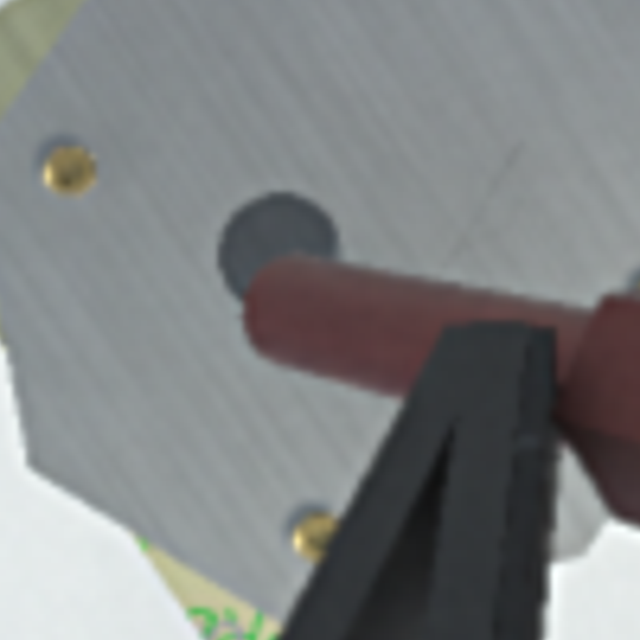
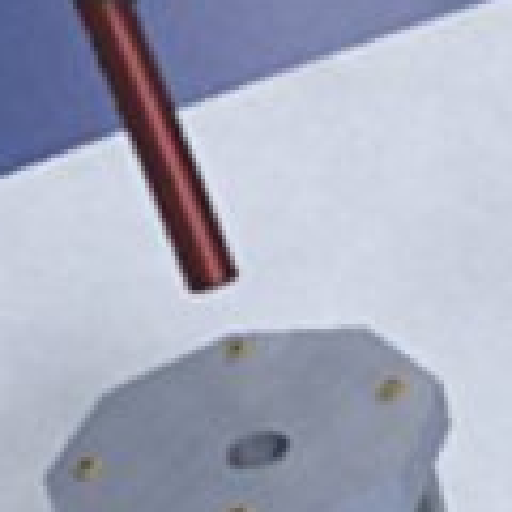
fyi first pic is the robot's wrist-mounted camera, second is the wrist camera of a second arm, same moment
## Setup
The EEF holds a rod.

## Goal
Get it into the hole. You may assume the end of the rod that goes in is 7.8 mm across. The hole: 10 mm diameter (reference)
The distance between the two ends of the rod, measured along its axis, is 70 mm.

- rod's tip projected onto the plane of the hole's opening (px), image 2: (266, 449)
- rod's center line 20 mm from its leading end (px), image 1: (413, 338)
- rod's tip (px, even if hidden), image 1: (291, 309)
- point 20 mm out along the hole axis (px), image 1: (294, 279)
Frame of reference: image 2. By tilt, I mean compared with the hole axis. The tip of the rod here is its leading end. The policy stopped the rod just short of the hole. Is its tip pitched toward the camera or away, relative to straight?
Its tip is pitched toward the camera.
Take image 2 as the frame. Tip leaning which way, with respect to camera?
Toward the camera.
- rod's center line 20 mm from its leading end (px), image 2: (164, 154)
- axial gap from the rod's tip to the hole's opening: 27.9 mm
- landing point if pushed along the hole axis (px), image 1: (271, 269)
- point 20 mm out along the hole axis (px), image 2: (221, 336)
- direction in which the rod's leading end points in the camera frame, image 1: [-0.54, 0.04, 0.84]
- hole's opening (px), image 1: (280, 253)
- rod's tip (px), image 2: (215, 287)
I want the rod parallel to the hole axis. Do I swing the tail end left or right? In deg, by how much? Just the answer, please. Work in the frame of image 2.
2° right
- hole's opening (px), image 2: (257, 450)
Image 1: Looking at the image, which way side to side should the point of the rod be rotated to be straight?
Right
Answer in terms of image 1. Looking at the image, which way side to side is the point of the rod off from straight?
Left
